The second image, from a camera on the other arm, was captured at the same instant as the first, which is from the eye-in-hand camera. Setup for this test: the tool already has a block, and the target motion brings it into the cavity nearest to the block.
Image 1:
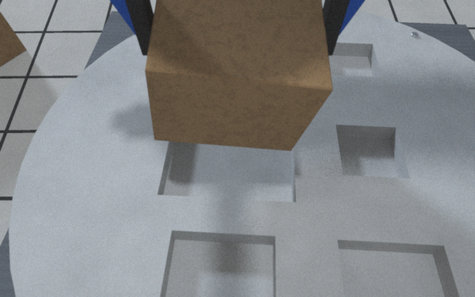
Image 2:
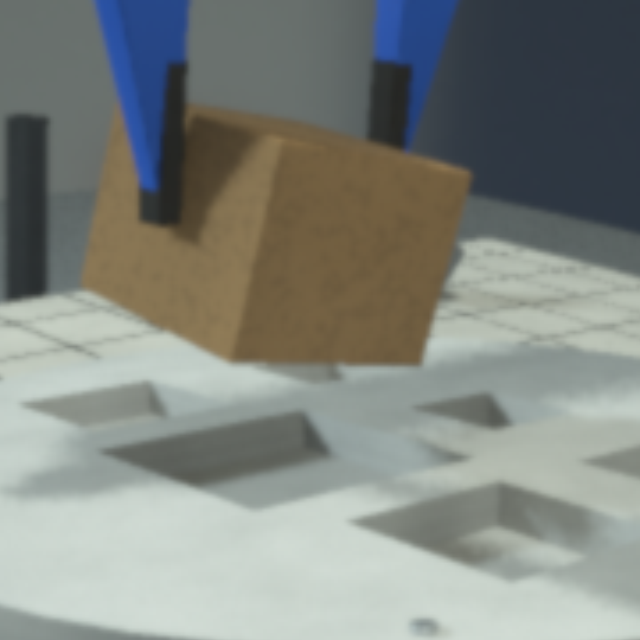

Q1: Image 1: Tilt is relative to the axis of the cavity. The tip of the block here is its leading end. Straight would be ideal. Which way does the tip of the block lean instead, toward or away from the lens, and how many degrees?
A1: Away from the lens, 11°
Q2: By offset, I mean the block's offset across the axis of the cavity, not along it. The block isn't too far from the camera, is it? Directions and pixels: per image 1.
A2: Yes, it is.
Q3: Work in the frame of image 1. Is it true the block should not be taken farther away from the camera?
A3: Yes
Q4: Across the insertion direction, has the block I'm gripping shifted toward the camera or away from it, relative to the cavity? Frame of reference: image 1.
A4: It has shifted away from the camera.
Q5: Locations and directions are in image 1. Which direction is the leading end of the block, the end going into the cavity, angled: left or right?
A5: left
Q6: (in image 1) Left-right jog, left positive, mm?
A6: -1.7 mm
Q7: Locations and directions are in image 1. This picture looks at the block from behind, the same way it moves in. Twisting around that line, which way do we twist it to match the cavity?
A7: Clockwise.
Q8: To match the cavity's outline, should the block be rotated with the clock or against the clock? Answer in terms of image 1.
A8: with
